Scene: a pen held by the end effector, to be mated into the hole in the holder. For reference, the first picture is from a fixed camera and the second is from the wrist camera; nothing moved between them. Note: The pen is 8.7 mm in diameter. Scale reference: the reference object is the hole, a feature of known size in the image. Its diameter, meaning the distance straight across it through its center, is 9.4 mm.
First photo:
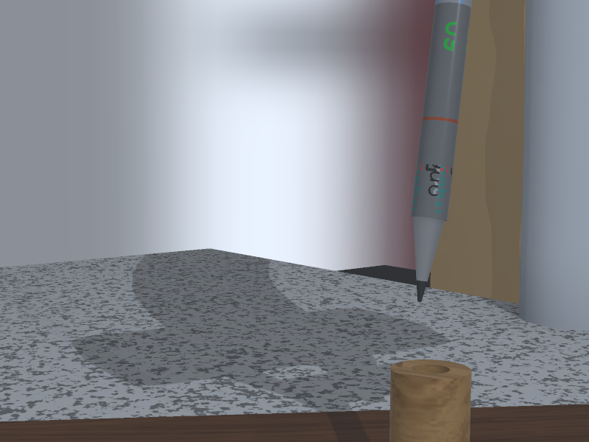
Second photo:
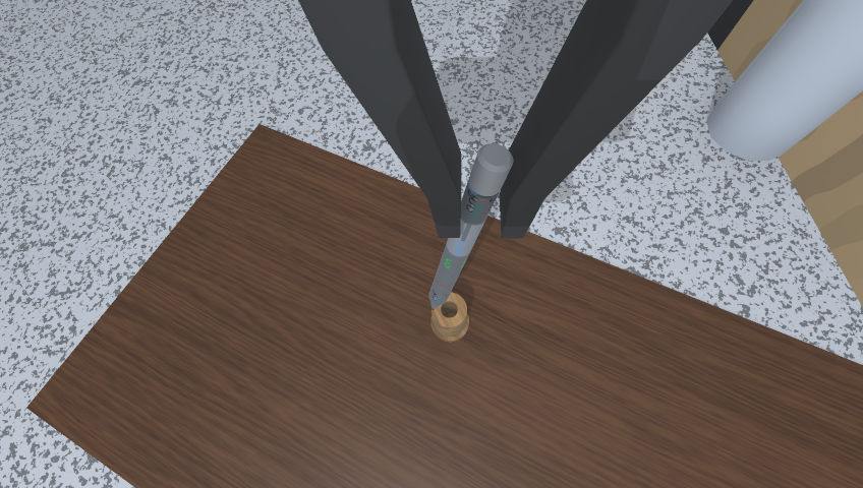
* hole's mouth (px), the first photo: (430, 368)
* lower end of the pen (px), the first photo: (419, 301)
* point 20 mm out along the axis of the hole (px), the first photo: (432, 288)
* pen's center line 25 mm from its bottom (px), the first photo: (431, 197)
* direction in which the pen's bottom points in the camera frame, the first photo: [-0.12, 0.99, -0.06]
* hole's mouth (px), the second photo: (449, 309)
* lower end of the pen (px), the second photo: (432, 309)
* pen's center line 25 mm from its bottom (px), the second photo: (439, 292)
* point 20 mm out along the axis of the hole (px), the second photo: (448, 299)
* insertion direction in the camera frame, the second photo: [0.06, 0.40, 0.91]
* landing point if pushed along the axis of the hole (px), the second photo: (434, 317)
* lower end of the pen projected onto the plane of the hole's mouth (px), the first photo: (417, 377)

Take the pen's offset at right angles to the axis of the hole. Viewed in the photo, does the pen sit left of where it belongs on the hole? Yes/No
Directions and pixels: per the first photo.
Yes

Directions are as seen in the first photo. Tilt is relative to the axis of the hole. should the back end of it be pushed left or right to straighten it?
left

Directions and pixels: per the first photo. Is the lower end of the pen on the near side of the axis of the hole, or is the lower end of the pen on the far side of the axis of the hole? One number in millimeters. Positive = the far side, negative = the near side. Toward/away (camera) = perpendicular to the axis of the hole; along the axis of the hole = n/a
-9

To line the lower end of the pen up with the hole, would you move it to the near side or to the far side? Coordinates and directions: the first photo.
far side

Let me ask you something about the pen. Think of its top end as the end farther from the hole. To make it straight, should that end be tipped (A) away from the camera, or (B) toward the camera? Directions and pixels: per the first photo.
B

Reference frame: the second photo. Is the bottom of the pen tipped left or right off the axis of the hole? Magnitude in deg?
10 degrees left

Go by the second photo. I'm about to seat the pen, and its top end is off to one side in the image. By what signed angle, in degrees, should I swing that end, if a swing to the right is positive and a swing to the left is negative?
-10°

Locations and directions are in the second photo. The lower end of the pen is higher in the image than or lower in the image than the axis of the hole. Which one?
lower
